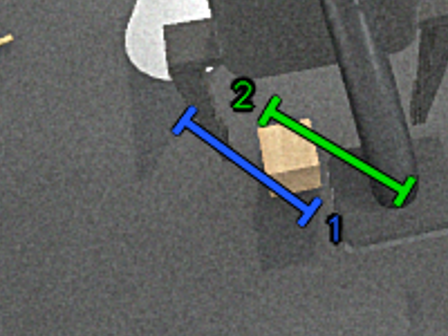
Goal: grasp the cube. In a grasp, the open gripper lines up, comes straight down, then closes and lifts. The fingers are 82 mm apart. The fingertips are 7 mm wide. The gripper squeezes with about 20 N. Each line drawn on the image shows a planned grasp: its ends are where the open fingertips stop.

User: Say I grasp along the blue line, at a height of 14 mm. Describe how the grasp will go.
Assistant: It slips out as the fingers close.
